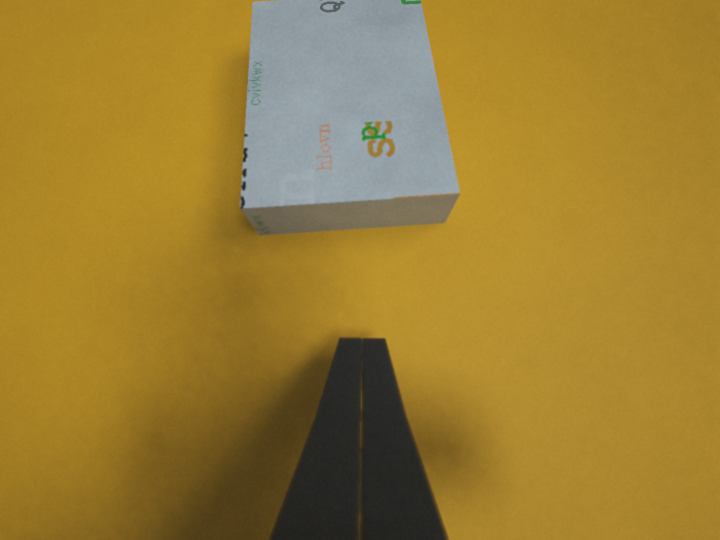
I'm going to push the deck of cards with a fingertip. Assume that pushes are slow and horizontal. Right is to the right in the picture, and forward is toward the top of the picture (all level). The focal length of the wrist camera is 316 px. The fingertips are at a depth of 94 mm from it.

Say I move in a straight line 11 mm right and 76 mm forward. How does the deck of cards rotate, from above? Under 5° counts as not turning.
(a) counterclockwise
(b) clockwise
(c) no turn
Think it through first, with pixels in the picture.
The push goes from (362, 349) to (391, 142).
In the picture, it goes mostly up.
The center of mass is at (344, 106). Projected to the push's height, it's at (344, 111).
The push's line passes right of the center of mass.
Pushing up, right of the center of mass, turns it counterclockwise.
Answer: a
